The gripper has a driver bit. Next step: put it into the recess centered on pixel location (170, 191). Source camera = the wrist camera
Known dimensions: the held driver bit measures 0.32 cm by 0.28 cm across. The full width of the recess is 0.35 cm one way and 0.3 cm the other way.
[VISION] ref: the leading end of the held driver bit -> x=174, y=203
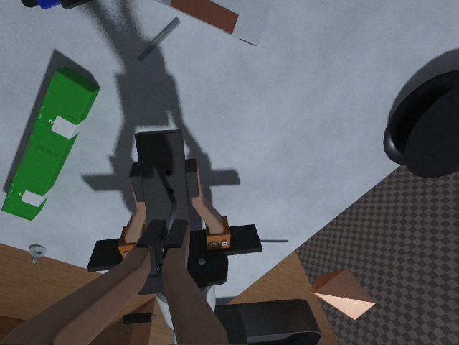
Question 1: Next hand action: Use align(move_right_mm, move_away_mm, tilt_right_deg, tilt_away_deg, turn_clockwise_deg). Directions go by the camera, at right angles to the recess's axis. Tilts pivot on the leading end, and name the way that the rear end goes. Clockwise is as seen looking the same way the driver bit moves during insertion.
align(-3.8, -6.8, 1, -7, 0)
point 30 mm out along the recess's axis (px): x=163, y=216
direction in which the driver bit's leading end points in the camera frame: [-0.08, -0.39, 0.92]
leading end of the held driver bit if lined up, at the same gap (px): x=170, y=191
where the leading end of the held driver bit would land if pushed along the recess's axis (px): x=174, y=203
